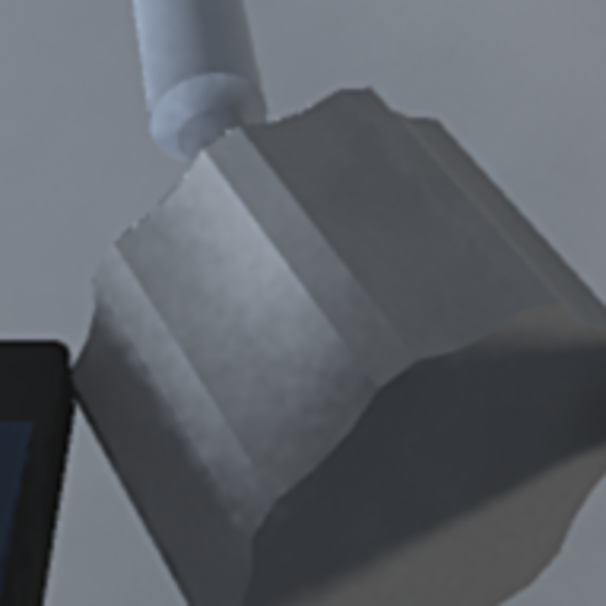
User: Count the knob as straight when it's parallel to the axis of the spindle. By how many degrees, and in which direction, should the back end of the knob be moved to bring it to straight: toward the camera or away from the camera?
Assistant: 3°, toward the camera
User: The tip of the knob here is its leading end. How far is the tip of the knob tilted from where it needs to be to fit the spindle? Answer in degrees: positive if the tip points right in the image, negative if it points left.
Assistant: -20°
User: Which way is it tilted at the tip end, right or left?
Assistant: left
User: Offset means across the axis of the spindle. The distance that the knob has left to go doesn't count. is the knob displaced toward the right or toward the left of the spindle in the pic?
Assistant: toward the right
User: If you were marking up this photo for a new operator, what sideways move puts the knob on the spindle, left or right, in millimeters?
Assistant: Left, 2.3 mm
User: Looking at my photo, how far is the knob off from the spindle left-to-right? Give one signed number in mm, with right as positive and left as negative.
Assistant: +2.3 mm
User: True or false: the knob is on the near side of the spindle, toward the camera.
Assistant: True
